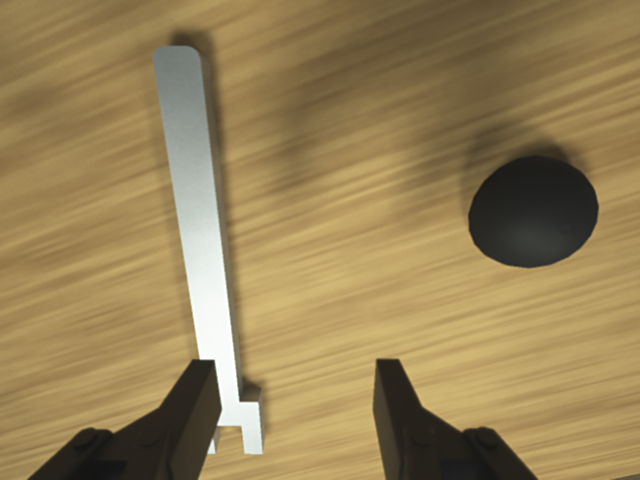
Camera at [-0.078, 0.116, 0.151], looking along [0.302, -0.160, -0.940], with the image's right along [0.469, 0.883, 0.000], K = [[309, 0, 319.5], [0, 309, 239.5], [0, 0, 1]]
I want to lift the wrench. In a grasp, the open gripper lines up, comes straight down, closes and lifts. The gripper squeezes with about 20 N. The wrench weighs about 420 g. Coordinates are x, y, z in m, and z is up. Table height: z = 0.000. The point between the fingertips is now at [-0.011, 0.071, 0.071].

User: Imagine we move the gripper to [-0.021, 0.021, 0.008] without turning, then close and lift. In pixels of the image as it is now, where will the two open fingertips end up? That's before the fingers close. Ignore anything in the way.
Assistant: [167, 314] and [262, 314]

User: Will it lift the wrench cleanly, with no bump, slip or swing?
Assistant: Yes

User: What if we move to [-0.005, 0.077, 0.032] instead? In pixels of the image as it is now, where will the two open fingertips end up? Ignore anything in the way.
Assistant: [263, 323] and [376, 322]

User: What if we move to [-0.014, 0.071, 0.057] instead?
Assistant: [227, 351] and [365, 350]

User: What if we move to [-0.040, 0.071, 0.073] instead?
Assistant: [163, 324] and [335, 324]

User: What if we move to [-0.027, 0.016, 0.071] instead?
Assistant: [57, 413] and [205, 412]

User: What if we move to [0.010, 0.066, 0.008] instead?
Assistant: [268, 325] and [362, 325]

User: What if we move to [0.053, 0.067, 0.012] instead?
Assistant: [307, 385] and [396, 385]
